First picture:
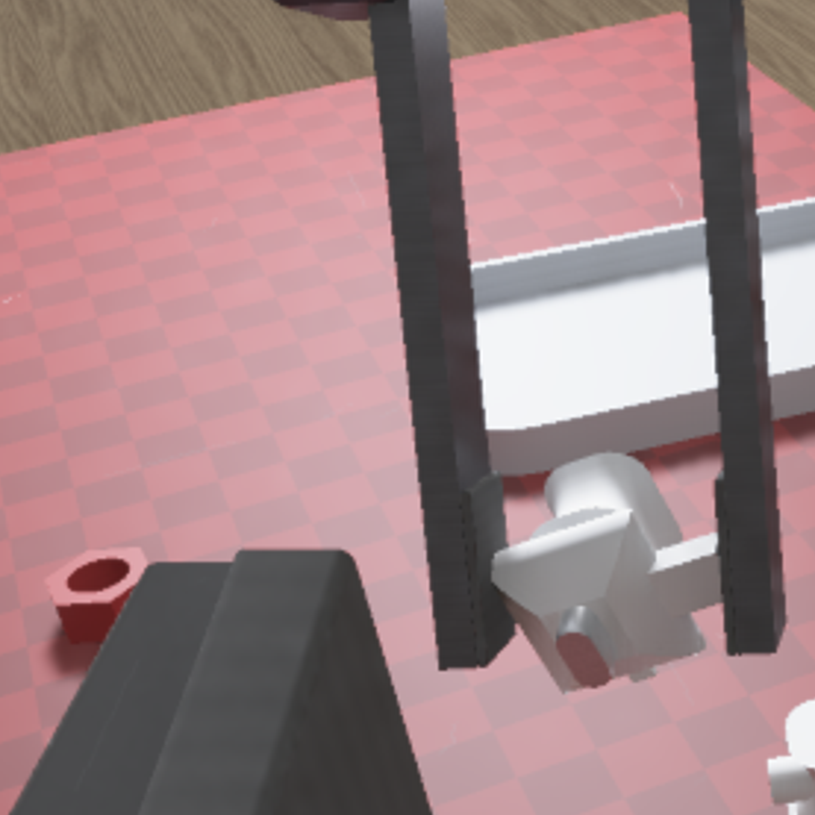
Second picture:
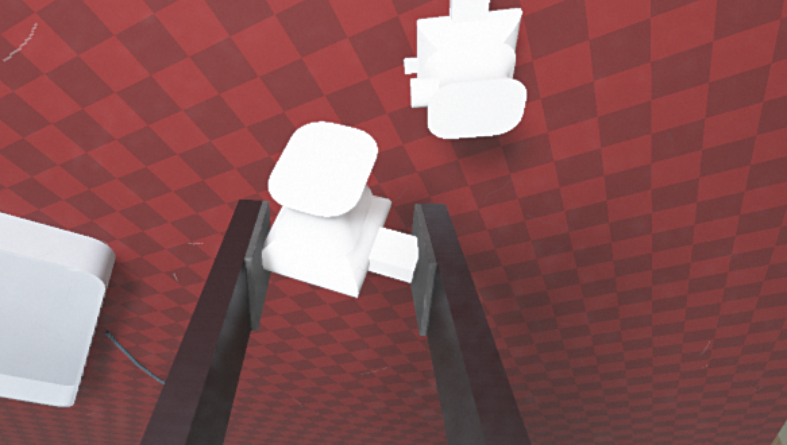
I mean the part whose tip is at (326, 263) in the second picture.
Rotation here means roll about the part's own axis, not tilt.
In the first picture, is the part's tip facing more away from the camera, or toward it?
toward

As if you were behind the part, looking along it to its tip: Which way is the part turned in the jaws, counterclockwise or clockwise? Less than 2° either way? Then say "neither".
clockwise

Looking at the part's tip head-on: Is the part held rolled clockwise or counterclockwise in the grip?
counterclockwise
